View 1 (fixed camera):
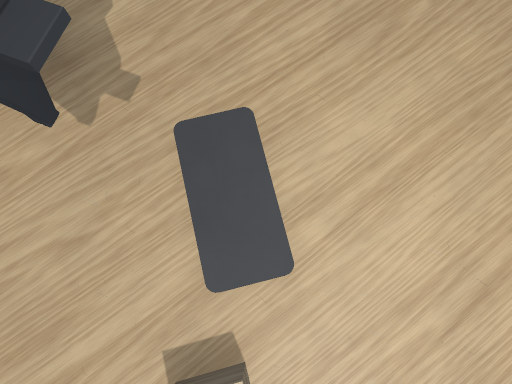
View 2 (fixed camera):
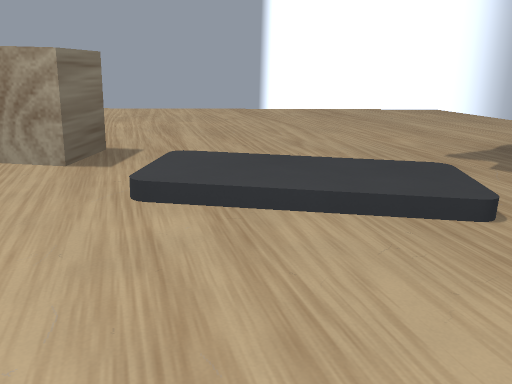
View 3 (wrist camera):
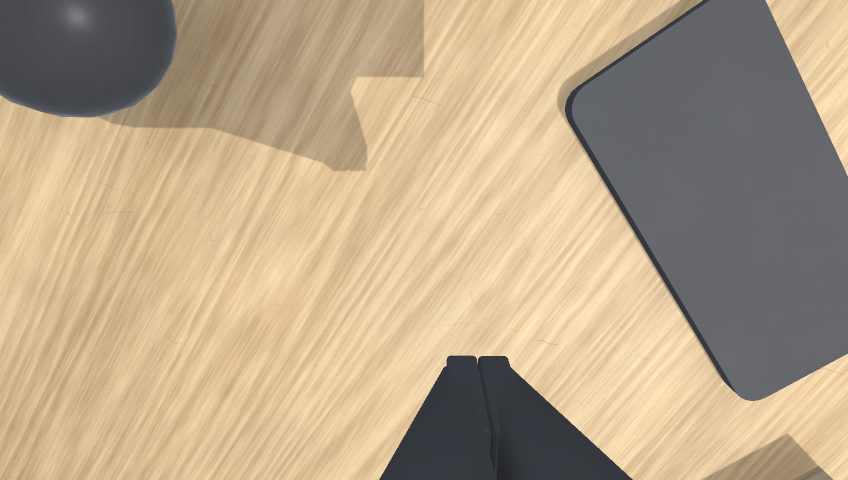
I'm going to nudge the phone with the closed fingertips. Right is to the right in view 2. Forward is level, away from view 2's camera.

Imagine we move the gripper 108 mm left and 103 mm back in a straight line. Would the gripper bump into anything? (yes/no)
no
